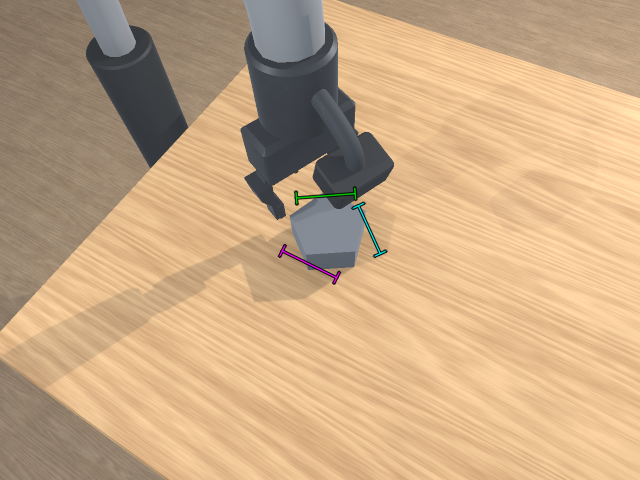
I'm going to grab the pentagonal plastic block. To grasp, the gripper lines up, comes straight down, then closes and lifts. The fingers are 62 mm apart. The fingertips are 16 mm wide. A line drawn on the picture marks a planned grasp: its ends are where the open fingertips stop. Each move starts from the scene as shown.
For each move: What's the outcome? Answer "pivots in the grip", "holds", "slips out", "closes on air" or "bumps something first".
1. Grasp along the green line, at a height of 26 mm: slips out
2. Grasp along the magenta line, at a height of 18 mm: slips out
